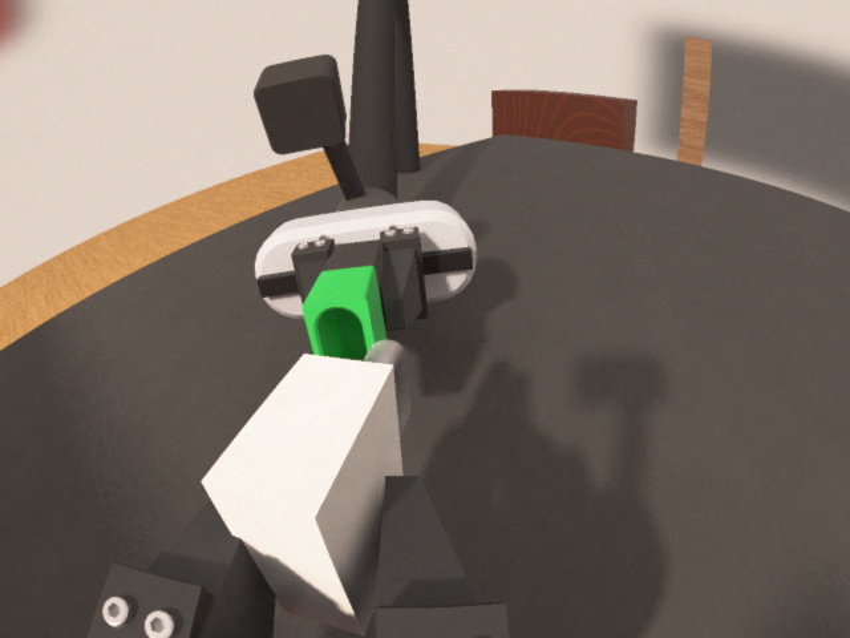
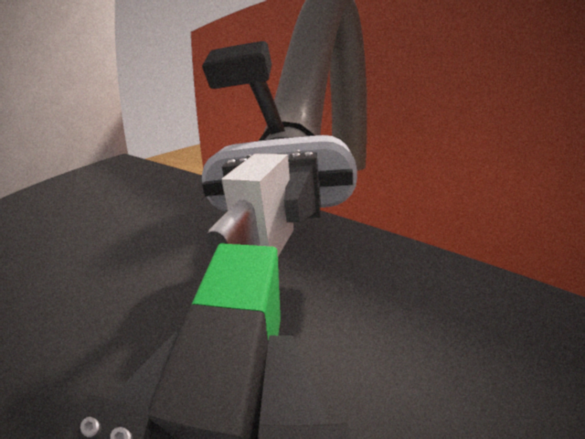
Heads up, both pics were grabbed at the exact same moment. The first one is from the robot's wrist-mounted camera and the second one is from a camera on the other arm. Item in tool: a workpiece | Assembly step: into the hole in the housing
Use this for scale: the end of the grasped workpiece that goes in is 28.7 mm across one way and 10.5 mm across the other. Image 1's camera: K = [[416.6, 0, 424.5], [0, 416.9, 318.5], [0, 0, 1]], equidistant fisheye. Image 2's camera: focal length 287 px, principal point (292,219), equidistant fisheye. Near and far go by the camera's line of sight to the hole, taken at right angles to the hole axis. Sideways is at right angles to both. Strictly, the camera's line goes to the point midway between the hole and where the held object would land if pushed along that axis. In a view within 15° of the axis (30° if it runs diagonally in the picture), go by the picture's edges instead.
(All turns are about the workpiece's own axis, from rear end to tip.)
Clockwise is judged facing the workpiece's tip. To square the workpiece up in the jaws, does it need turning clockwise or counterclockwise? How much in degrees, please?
Counterclockwise, 2°
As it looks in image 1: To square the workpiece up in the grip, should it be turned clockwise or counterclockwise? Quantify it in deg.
Clockwise, 2°
